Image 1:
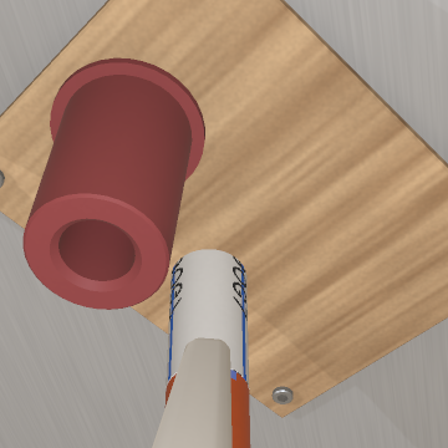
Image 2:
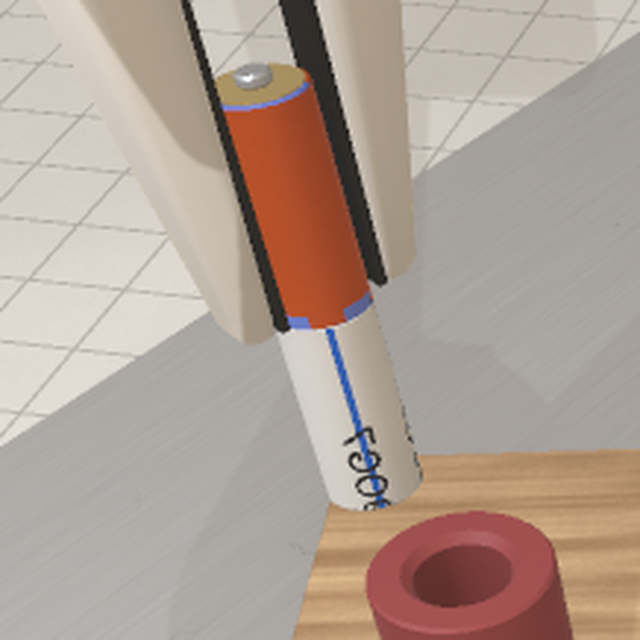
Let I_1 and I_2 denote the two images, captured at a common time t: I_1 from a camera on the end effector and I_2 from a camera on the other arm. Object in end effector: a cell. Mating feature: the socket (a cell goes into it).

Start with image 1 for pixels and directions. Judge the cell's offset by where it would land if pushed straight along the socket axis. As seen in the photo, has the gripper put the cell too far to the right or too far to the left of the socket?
It has put it too far to the right.
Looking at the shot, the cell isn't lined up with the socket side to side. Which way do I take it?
Left
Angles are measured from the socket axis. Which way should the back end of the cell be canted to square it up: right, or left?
It should be canted left.
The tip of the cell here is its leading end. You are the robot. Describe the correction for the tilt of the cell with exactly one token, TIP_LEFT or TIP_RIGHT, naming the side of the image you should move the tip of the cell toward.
TIP_RIGHT
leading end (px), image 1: (208, 276)
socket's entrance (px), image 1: (95, 256)
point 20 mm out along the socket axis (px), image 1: (69, 356)
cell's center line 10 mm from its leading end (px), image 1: (208, 327)
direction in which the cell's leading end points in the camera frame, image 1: [0.00, -0.77, 0.64]
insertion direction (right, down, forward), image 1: [0.09, -0.75, 0.66]
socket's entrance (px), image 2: (460, 568)
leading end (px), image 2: (376, 487)
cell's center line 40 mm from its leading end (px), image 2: (267, 125)
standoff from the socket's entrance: 1.9 mm
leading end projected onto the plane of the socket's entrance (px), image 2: (380, 501)
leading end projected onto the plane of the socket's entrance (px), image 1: (210, 267)
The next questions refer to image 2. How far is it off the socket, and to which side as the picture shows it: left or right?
6.4 mm to the left
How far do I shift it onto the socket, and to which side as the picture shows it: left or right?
6.4 mm to the right
